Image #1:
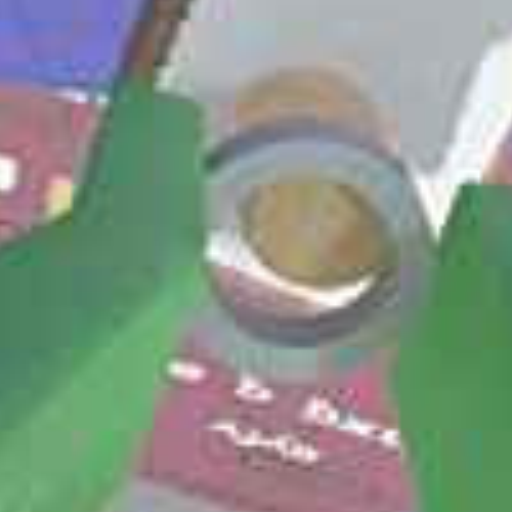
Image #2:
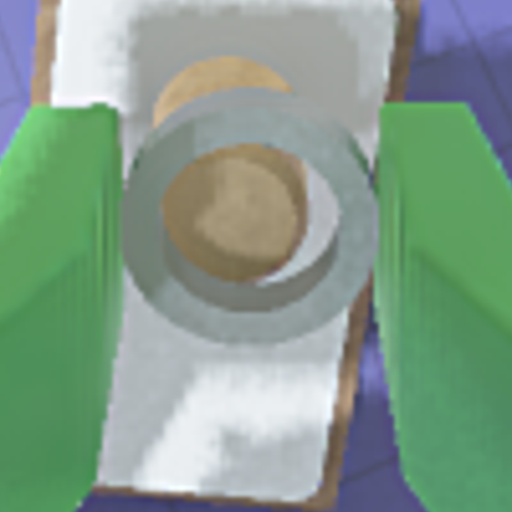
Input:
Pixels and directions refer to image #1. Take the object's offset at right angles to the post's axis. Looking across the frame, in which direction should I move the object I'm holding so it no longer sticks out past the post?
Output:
To the right.

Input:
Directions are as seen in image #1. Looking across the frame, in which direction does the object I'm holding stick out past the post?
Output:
To the left.

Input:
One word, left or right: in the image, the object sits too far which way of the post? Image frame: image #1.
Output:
left

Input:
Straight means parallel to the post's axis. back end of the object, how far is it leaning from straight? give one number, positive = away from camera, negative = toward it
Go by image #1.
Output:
+4°
